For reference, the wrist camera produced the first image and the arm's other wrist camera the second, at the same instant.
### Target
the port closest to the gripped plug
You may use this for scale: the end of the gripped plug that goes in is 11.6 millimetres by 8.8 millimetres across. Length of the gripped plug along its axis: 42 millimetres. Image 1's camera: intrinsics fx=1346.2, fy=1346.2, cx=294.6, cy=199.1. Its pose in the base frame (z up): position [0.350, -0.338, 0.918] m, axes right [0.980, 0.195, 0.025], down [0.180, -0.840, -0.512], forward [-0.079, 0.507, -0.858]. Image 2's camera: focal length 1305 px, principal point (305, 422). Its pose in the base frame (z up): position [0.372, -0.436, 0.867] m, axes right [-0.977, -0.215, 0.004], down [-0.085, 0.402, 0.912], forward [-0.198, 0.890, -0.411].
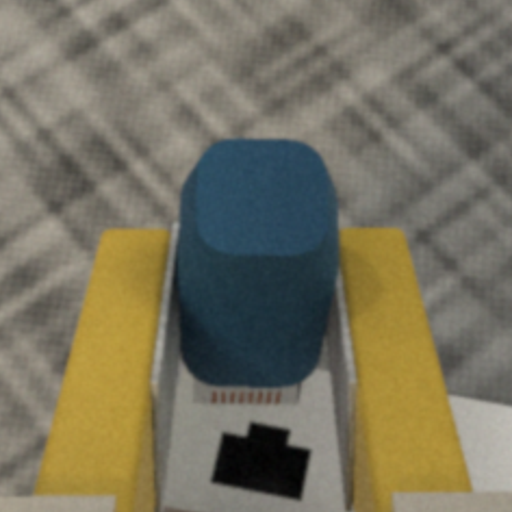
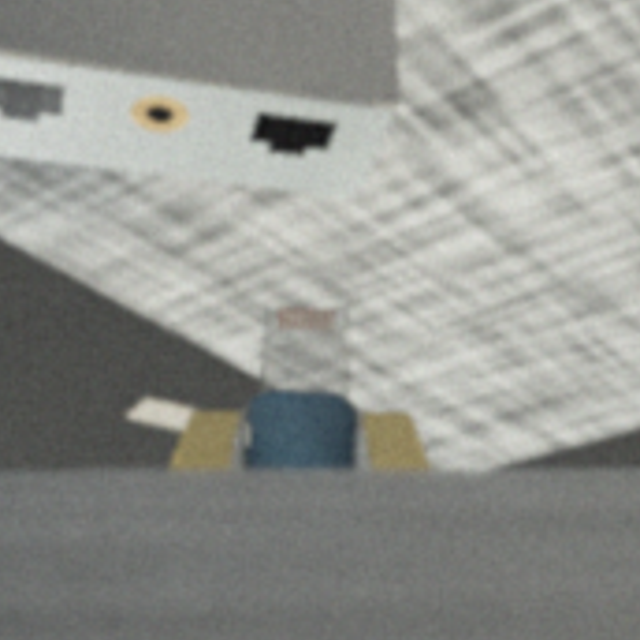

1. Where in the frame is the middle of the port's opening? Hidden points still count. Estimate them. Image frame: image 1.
(261, 465)

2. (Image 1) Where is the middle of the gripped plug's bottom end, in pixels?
(245, 377)

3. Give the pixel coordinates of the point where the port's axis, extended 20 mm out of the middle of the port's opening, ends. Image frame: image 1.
(261, 409)

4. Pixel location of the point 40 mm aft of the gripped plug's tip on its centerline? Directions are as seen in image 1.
(261, 205)

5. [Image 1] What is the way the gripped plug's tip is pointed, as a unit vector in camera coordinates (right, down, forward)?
[-0.07, 0.49, 0.87]

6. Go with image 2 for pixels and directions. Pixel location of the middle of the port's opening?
(293, 131)

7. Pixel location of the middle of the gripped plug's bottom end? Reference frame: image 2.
(307, 317)

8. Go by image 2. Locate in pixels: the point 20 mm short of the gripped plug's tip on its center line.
(301, 447)

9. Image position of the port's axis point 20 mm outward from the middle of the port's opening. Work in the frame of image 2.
(293, 246)

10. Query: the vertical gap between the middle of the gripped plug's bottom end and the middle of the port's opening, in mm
32.2 mm

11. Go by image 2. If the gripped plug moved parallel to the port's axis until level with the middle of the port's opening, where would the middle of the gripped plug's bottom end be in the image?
(306, 127)

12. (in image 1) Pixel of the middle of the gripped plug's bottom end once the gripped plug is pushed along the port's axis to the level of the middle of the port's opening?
(247, 474)

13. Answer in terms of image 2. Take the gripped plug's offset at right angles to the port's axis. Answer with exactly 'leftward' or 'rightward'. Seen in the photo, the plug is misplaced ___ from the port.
rightward

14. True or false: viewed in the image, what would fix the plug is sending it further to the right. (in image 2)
False

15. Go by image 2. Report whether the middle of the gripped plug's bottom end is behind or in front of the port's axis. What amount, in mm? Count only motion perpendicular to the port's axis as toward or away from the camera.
in front, 1.1 mm

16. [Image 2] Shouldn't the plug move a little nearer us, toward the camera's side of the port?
No

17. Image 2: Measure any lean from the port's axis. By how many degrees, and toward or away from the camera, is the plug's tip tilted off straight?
2 degrees, away from the camera.

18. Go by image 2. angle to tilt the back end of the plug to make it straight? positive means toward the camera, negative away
-2°

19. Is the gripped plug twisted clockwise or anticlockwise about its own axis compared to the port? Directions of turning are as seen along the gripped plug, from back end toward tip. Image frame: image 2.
anticlockwise

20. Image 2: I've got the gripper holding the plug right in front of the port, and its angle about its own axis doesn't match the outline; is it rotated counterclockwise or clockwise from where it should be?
It's rotated 12° counterclockwise from where it should be.

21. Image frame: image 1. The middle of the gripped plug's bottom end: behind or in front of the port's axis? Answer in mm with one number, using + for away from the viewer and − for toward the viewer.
-1.1

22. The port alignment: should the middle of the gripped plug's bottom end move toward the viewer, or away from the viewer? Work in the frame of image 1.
away

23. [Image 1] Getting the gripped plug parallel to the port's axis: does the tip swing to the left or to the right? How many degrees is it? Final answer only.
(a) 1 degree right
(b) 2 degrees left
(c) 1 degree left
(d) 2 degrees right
d

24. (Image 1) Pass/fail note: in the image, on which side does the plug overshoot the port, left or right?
Left

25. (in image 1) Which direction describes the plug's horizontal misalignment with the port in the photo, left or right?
Left
